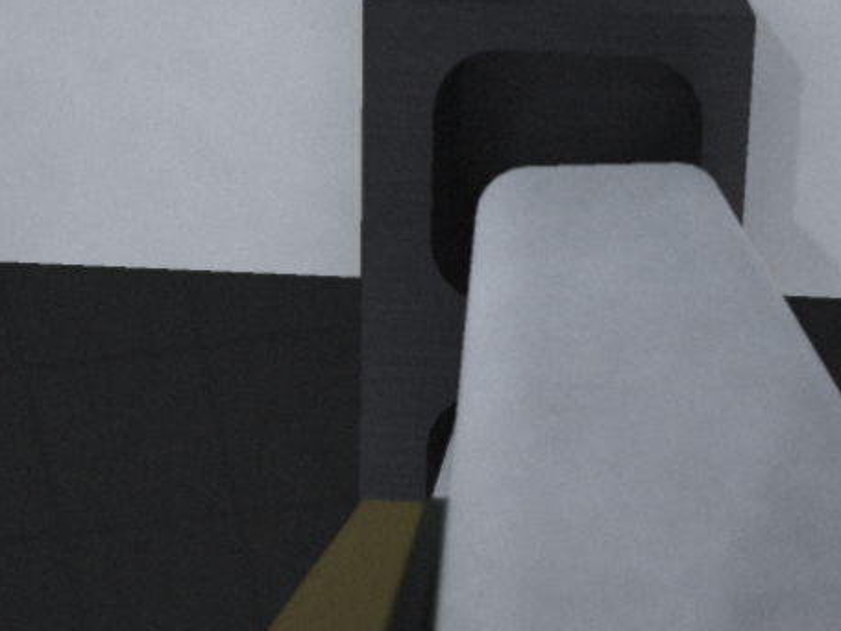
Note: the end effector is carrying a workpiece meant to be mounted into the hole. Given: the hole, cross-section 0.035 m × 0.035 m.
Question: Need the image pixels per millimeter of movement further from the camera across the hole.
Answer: 7.3
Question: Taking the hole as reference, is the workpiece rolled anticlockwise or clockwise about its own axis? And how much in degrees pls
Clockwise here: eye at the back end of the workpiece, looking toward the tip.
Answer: 1 degree anticlockwise
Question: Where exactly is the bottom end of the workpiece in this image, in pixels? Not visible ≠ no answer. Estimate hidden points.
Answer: (599, 280)
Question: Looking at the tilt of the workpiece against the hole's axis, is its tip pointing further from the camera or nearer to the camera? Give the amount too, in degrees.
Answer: 3 degrees further
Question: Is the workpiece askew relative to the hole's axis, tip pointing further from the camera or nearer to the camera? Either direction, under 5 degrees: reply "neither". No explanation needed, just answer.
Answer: neither
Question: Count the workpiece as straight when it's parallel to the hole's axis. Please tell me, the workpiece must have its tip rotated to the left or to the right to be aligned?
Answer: To the right.
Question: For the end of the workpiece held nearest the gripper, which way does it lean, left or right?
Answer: right
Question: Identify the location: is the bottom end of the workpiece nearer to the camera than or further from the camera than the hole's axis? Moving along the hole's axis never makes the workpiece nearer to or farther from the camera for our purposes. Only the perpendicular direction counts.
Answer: Further
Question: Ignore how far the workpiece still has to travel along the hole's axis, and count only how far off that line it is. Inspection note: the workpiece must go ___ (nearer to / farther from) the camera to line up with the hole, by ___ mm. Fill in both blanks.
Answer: Nearer to, 6 mm
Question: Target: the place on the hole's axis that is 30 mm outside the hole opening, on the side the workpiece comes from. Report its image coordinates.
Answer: (536, 314)
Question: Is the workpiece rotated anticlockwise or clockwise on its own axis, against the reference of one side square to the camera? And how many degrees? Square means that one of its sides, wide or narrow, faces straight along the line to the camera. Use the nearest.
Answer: 12 degrees clockwise
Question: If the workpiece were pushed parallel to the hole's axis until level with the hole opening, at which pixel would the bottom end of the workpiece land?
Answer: (604, 236)
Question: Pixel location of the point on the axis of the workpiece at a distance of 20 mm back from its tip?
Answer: (619, 383)
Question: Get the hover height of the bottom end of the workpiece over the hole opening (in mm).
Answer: 11
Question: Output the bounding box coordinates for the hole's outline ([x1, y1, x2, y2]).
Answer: [429, 46, 707, 314]
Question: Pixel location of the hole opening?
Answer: (565, 183)
